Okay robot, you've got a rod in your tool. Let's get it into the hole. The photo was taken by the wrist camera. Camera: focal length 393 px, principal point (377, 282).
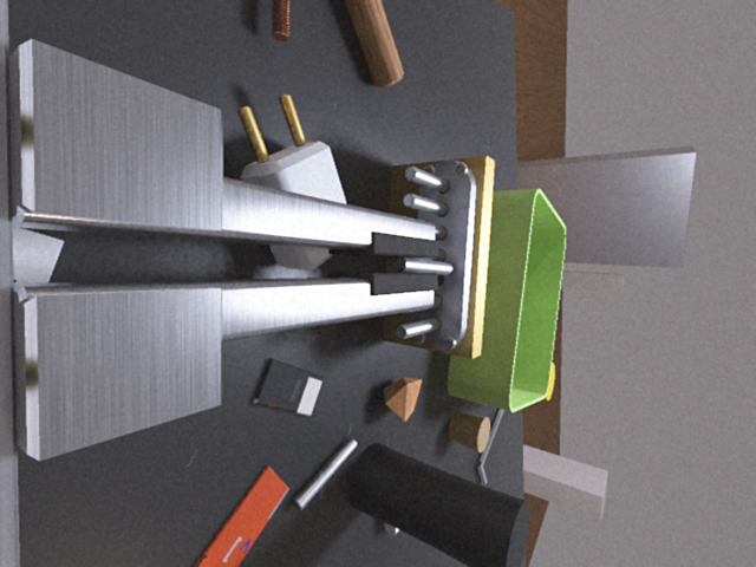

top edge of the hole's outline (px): (437, 272)

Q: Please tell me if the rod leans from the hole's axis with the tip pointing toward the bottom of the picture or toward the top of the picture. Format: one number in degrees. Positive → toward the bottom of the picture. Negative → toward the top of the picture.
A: 2
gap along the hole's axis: 5 mm

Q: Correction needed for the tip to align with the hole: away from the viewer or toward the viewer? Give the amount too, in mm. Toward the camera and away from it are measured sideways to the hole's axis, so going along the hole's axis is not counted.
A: 7 mm away

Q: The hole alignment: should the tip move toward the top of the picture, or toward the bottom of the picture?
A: down
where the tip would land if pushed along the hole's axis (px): (451, 268)
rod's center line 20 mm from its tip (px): (425, 266)
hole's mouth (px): (437, 279)
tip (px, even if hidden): (446, 268)
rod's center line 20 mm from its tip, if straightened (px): (425, 268)
